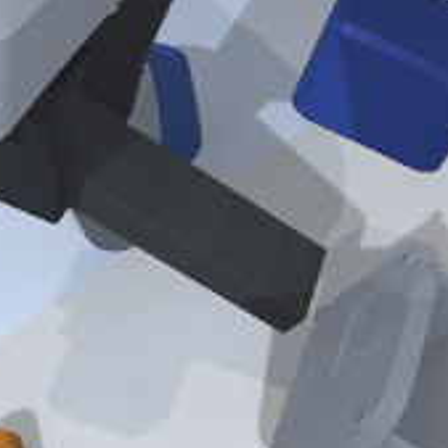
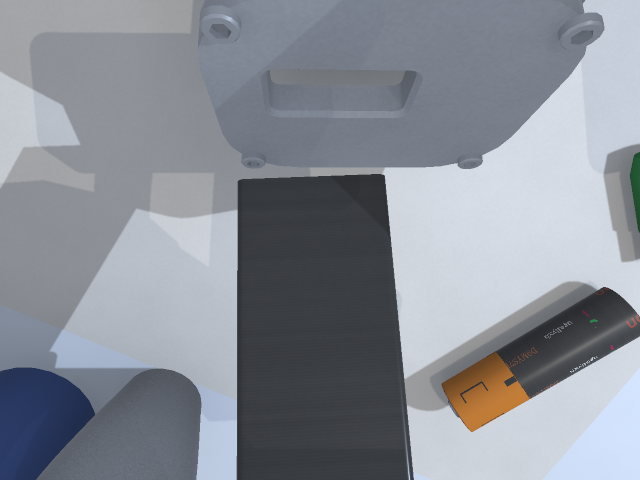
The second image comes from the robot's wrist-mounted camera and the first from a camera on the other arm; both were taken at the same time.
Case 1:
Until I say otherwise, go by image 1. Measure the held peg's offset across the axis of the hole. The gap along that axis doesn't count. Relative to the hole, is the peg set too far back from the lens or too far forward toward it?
Too far back from the lens, 6 mm.
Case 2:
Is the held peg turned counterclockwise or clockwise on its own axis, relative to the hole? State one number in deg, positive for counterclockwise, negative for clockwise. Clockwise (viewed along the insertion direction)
1.4
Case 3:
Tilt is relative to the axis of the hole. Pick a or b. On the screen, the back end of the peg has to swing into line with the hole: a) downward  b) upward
b
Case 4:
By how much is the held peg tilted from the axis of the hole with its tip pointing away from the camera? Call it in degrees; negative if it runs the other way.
1.1
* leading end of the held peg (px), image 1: (305, 291)
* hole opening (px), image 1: (356, 333)
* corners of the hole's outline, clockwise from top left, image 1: (354, 305), (381, 288), (358, 364), (330, 380)
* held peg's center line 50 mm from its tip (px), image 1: (152, 196)
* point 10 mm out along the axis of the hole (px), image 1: (328, 315)
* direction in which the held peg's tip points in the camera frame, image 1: [0.80, 0.48, 0.37]
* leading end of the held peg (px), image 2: (311, 189)
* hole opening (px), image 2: (339, 96)
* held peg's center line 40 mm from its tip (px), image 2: (322, 422)
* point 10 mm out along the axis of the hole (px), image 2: (341, 144)
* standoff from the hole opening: 17 mm
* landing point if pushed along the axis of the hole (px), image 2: (310, 106)
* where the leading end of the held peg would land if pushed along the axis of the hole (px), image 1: (353, 323)
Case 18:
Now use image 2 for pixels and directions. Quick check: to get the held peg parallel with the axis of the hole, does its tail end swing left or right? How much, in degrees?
left, 1.8°
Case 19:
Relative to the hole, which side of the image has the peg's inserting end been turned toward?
Left
